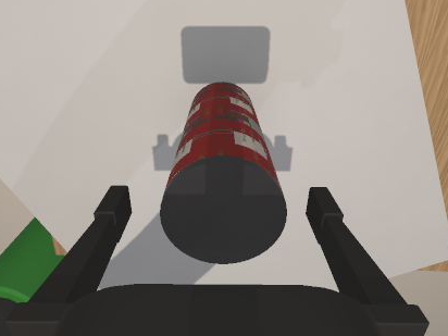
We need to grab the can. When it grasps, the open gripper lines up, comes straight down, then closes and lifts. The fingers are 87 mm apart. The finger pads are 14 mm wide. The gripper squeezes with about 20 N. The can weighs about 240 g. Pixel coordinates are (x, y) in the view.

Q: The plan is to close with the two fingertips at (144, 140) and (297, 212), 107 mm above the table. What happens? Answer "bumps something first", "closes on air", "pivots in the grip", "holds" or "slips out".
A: holds
